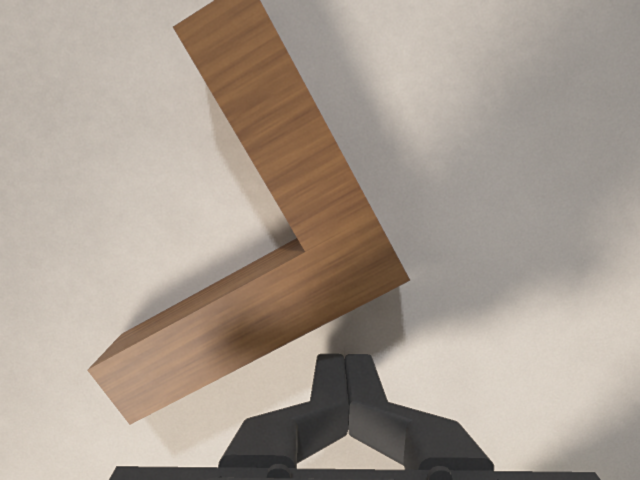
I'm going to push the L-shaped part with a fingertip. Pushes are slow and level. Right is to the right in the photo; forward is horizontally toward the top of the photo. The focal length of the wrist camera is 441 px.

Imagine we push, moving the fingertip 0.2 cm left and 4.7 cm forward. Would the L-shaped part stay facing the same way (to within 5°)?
No
